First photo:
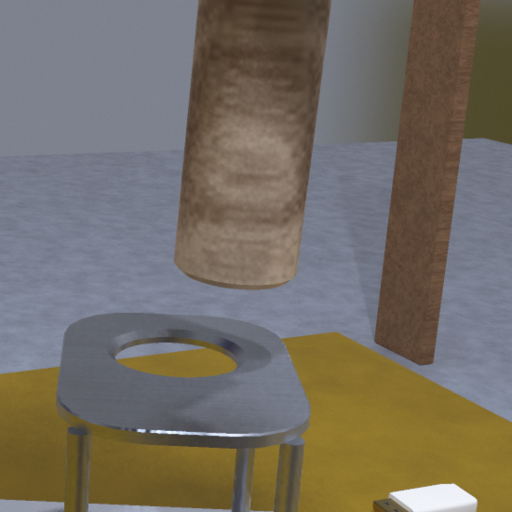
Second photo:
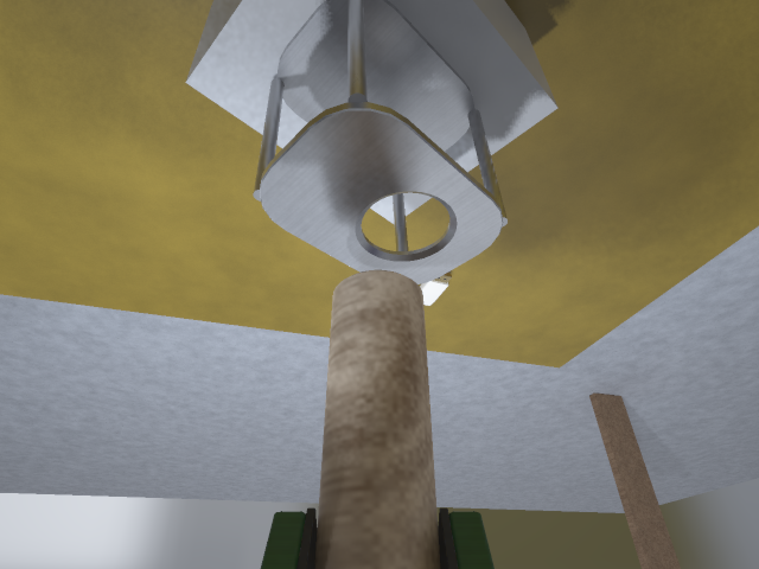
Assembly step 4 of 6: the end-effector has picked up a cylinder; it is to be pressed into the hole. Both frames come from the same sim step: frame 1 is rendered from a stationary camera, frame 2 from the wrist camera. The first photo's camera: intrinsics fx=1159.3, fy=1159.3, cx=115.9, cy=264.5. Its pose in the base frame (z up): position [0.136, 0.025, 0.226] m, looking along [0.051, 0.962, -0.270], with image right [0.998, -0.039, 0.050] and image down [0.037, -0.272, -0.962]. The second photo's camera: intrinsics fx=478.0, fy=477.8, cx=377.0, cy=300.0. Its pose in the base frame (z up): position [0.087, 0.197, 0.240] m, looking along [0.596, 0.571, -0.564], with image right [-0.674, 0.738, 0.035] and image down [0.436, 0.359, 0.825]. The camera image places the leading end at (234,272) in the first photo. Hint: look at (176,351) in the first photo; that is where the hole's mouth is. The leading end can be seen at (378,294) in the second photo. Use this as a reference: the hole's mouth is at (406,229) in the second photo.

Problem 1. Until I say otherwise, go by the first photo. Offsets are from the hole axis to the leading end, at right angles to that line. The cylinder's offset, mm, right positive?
12 mm
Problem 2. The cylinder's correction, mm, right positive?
-12 mm
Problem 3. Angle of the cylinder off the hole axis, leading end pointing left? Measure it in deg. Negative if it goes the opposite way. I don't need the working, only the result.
+2
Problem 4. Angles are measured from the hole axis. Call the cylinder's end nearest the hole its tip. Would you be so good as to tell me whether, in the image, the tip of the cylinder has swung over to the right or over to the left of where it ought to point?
It has swung 2° over to the left.
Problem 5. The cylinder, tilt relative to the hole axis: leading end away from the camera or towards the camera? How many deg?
1 degree away
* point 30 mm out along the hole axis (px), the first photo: (184,230)
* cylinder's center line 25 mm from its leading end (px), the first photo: (245,167)
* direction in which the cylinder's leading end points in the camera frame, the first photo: [-0.08, 0.95, 0.29]
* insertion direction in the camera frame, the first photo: [-0.05, 0.96, 0.27]
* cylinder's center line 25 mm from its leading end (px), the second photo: (377,365)
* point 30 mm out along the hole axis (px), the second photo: (412,304)
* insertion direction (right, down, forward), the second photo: [-0.03, -0.83, 0.56]
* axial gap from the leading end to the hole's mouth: 21 mm
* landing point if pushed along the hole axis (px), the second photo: (375,244)
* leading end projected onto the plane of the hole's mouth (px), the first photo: (227,357)
